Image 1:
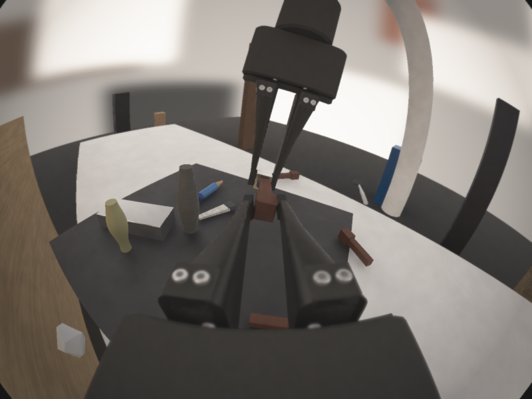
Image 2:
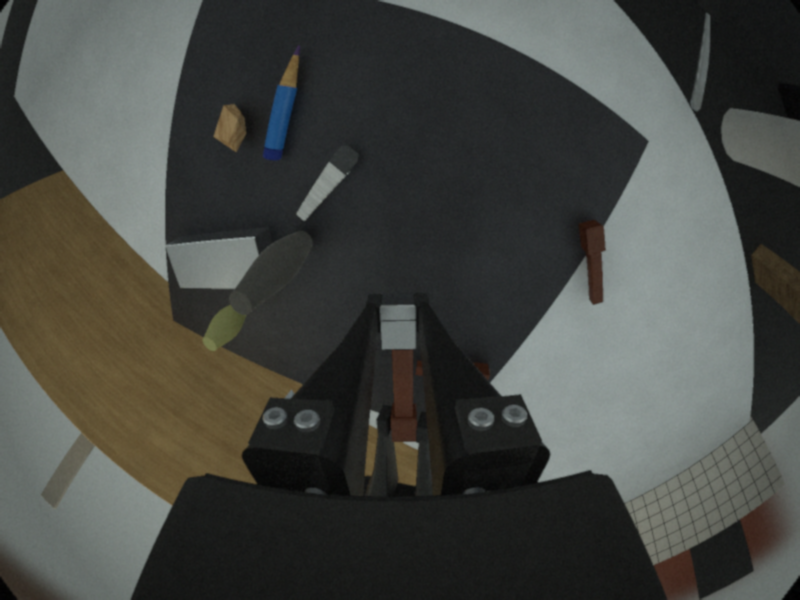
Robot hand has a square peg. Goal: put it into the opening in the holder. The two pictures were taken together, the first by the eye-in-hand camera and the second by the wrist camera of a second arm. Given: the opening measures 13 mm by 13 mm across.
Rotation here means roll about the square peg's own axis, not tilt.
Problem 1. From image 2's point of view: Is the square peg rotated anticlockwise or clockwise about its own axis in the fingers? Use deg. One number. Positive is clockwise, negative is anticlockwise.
-14
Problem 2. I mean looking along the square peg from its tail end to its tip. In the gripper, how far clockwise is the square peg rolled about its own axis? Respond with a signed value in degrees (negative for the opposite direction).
14
